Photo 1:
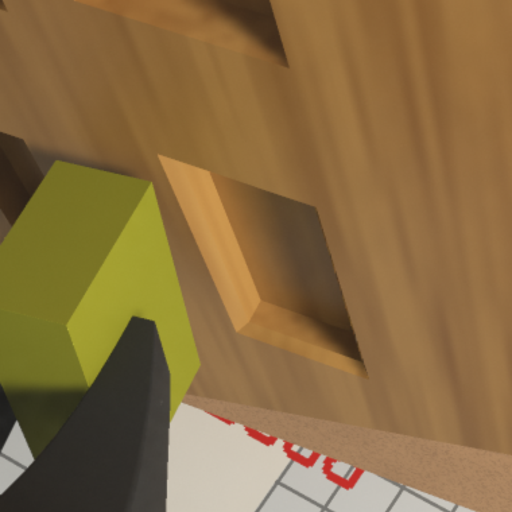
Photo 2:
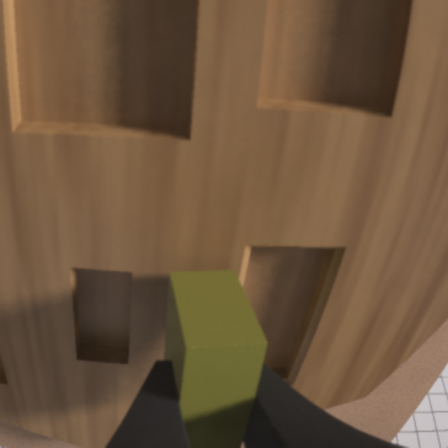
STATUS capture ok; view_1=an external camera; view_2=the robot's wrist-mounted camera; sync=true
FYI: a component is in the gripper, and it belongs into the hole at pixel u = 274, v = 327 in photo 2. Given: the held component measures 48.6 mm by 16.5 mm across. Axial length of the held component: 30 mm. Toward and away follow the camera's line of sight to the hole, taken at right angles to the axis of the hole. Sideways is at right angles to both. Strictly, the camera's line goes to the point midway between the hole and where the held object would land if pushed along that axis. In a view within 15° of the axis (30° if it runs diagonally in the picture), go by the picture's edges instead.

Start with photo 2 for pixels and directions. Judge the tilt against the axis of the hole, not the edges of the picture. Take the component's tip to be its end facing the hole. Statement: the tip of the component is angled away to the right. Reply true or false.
false

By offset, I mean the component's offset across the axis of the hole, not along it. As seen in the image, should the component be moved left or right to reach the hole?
Right

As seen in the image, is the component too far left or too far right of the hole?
Too far left

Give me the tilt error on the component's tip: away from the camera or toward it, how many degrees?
Away from the camera, 8°

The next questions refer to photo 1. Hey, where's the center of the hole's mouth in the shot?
(272, 276)

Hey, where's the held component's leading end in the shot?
(133, 268)

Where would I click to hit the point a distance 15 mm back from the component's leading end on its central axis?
(93, 336)

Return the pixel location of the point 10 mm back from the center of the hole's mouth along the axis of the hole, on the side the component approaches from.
(244, 325)

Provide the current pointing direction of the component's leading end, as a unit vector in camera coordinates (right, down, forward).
[0.28, -0.75, 0.60]

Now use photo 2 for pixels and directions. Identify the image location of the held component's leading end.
(194, 346)

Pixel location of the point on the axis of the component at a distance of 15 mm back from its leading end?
(203, 383)

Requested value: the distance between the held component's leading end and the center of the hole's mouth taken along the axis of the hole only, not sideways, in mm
7 mm

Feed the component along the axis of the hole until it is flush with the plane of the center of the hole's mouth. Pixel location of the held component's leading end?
(193, 328)

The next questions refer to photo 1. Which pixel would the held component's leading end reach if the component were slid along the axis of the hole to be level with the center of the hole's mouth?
(151, 237)
